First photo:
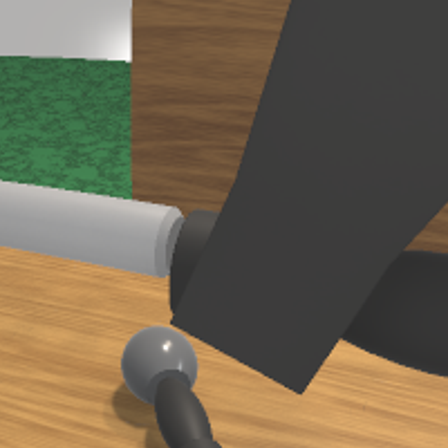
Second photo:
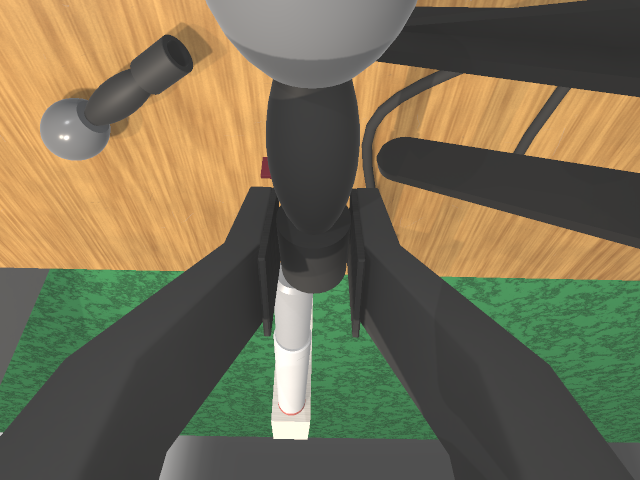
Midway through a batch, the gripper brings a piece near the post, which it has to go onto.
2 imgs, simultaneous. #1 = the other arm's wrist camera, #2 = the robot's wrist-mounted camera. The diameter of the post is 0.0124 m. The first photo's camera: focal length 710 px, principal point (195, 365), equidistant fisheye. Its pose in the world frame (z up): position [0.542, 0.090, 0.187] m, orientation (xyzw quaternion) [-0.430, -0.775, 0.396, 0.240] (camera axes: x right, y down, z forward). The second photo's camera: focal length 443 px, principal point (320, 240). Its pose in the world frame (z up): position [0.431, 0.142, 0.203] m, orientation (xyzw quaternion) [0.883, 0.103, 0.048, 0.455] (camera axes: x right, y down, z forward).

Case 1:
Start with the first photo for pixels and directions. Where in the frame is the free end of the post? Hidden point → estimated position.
(176, 244)
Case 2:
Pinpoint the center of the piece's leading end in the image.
(187, 264)
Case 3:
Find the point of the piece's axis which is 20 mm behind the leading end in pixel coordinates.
(308, 286)
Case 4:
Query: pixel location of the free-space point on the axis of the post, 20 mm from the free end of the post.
(289, 266)
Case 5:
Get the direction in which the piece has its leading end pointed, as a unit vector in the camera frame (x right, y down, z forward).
[-0.95, -0.21, 0.24]
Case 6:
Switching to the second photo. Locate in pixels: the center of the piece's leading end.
(314, 265)
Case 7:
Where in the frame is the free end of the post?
(293, 273)
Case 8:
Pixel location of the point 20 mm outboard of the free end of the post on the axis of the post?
(294, 233)
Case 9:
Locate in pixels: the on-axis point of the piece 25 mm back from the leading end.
(313, 209)
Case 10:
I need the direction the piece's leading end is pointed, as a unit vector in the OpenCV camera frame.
[-0.01, 0.58, 0.81]
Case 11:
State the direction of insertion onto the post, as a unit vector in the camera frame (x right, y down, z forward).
[-0.06, 0.58, 0.81]
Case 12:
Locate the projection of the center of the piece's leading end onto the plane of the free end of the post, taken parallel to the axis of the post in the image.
(313, 273)
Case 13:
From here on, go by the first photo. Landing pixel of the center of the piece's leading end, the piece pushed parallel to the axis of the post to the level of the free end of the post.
(163, 259)
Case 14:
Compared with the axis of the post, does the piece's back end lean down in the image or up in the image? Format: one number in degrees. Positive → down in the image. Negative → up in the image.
-1
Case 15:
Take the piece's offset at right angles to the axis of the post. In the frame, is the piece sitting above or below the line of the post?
Below
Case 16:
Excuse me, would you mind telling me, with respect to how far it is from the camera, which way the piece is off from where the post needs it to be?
Too near the camera
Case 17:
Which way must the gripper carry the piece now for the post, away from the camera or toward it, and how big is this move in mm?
Away from the camera, 4.9 mm.
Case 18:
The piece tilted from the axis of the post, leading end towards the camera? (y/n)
yes
